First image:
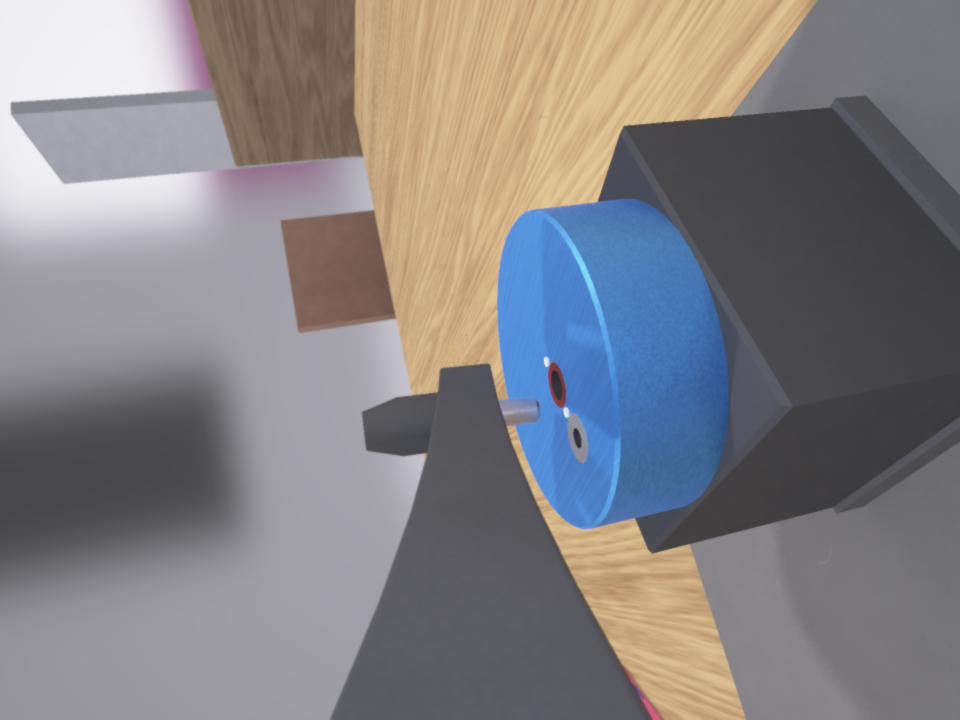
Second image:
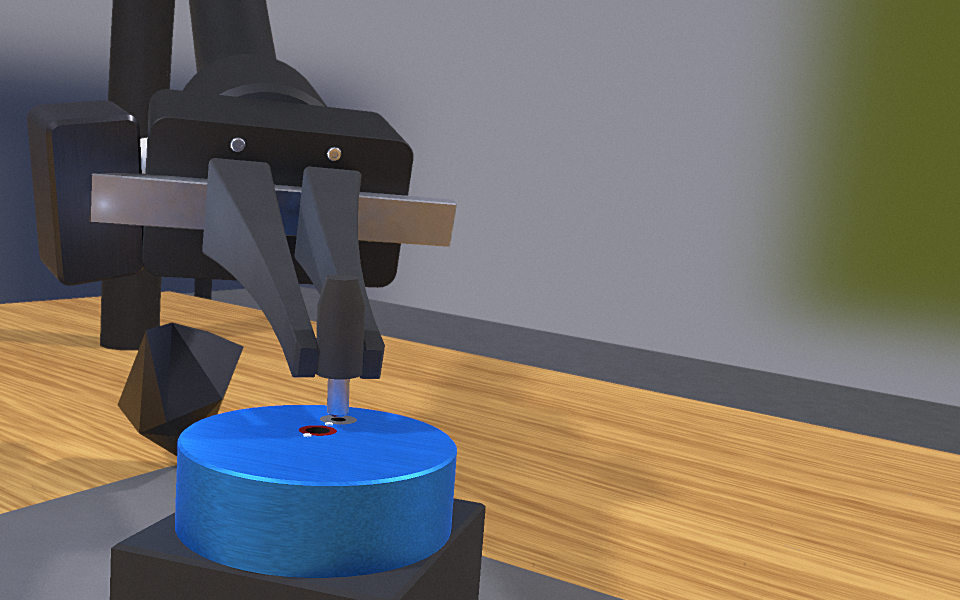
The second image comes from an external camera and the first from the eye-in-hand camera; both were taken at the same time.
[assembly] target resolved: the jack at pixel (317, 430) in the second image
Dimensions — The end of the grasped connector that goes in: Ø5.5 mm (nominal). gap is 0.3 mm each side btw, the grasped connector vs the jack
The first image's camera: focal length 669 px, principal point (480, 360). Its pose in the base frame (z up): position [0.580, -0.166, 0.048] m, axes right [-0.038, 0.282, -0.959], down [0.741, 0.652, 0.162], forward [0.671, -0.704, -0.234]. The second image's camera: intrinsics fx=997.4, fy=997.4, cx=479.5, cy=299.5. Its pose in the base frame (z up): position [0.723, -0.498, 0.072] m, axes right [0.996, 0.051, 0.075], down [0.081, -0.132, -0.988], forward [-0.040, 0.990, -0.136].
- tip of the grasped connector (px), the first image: (537, 408)
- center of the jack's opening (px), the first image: (556, 385)
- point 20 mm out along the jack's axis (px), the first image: (462, 402)
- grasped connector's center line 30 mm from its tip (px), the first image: (391, 427)
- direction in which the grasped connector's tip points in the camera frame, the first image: [0.97, -0.11, 0.20]
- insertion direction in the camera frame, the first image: [0.96, -0.16, 0.23]
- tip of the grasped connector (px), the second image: (337, 414)
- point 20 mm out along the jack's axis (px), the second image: (322, 352)
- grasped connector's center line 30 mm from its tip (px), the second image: (341, 298)
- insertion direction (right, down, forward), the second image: [-0.08, 0.99, 0.14]
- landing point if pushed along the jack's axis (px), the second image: (336, 430)
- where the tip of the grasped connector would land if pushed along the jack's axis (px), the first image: (556, 405)
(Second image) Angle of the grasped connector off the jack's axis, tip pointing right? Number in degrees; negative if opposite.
1
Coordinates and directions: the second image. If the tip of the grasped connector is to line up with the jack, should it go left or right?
left
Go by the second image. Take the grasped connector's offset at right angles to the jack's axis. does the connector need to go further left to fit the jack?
yes
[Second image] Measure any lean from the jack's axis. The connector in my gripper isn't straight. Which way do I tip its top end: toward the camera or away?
Away from the camera.
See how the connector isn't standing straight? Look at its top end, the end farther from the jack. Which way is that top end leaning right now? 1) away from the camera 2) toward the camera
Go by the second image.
2
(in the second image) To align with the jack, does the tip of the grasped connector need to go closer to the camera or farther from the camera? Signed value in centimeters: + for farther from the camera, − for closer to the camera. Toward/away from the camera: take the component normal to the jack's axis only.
-0.05
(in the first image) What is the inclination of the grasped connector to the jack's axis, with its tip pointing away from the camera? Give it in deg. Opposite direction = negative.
-2
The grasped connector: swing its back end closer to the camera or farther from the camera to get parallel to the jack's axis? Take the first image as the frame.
closer
